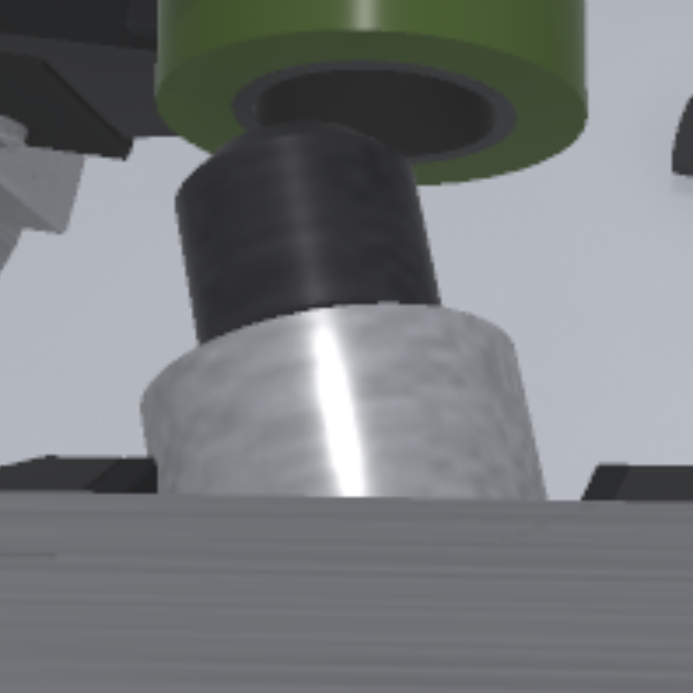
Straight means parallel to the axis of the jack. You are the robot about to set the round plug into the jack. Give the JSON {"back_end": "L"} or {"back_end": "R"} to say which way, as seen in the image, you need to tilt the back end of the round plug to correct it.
{"back_end": "L"}
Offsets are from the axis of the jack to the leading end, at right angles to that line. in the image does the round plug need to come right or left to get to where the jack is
right
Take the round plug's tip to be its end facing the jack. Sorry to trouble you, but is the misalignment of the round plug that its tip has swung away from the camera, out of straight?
Yes
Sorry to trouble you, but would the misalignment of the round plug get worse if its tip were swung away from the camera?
Yes
